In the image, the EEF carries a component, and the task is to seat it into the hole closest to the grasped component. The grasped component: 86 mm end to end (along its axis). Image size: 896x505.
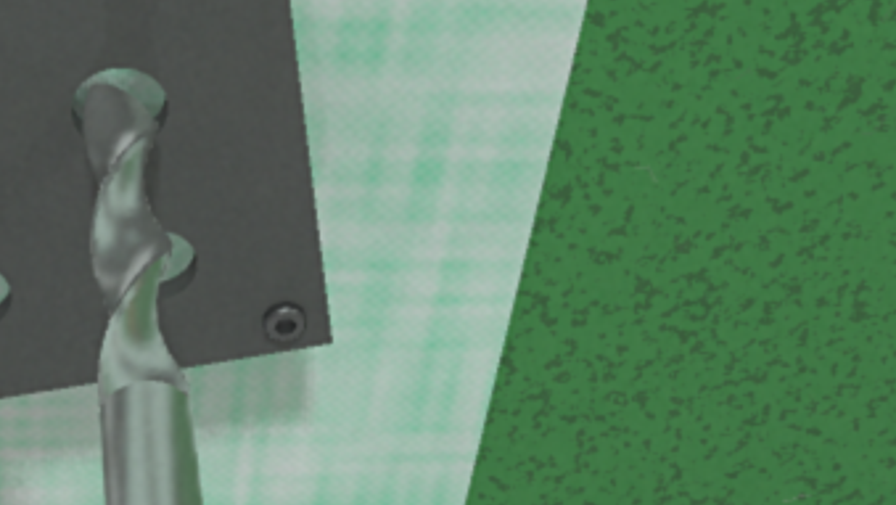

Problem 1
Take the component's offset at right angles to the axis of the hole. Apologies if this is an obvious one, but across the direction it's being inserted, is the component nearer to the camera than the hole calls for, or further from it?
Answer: nearer
